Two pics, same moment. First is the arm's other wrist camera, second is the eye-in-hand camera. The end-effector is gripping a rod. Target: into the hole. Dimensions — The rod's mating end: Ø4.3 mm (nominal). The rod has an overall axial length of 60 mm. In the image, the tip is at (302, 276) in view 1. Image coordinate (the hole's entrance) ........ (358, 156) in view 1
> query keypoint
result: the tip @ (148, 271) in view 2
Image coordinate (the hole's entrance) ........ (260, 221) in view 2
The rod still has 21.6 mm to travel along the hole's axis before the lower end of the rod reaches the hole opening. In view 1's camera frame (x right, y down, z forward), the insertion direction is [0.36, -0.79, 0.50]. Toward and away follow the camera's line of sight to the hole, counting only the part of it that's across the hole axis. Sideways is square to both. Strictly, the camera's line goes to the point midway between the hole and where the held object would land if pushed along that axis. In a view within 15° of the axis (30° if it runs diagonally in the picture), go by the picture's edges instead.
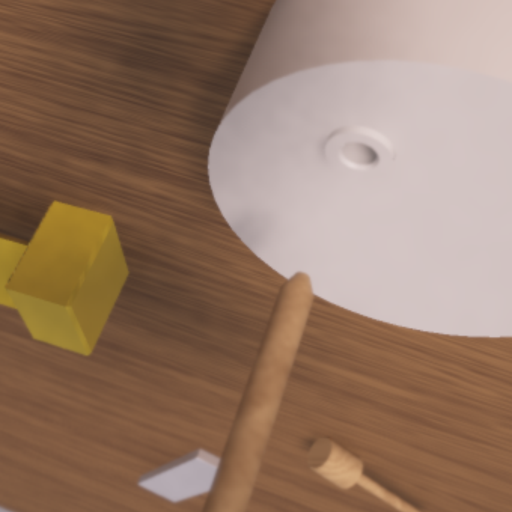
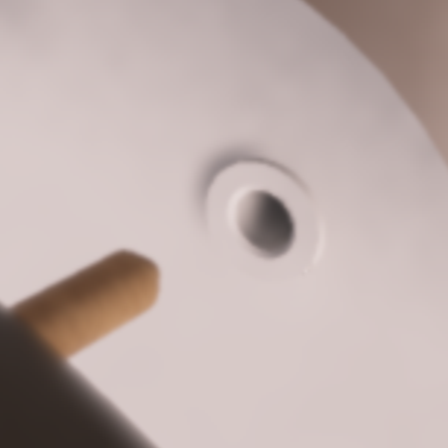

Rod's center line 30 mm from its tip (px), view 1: (224, 509)
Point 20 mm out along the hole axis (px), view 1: (320, 274)
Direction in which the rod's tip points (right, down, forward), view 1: [0.36, -0.79, 0.50]
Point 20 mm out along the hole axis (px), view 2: (145, 288)
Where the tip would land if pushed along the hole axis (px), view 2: (273, 201)
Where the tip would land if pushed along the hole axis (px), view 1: (345, 147)

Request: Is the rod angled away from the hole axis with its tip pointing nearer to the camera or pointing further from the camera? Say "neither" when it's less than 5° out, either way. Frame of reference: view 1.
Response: neither

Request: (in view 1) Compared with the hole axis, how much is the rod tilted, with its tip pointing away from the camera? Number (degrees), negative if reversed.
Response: 0

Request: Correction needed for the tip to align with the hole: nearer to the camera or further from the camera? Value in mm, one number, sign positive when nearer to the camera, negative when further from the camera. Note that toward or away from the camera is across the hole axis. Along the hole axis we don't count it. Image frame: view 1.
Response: -0.9

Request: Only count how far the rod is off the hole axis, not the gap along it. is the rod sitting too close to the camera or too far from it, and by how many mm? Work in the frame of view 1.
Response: too close to the camera, 0.9 mm
